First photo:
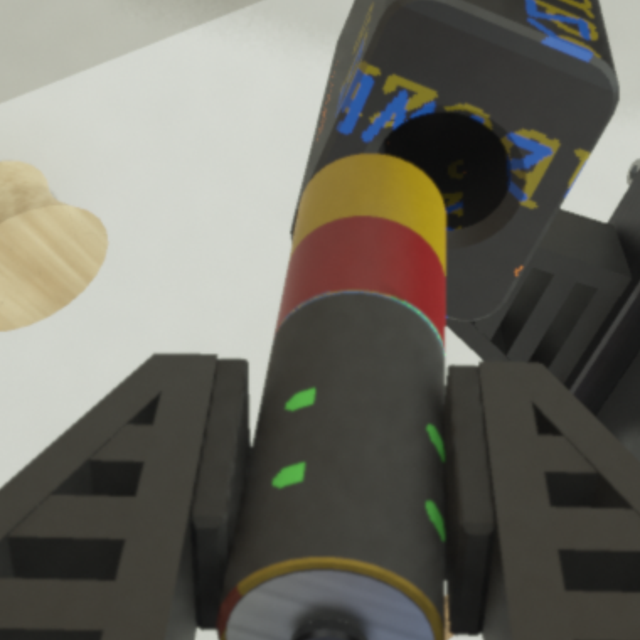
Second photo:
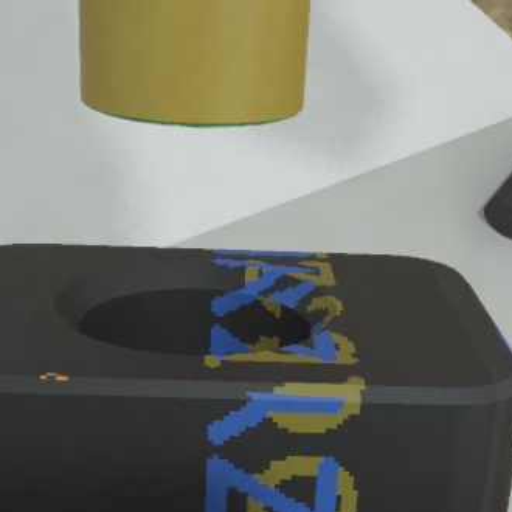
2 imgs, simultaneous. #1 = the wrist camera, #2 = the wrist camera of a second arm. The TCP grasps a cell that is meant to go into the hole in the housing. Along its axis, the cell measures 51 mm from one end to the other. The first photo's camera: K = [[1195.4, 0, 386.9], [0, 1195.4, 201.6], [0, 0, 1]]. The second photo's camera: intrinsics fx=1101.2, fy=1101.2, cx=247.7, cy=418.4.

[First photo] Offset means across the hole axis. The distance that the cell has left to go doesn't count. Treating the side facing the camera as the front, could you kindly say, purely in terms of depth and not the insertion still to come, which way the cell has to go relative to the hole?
Toward the back
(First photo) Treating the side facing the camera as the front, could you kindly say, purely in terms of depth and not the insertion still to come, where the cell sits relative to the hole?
In front of it
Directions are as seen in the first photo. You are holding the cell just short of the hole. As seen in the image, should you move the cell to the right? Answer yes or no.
Yes
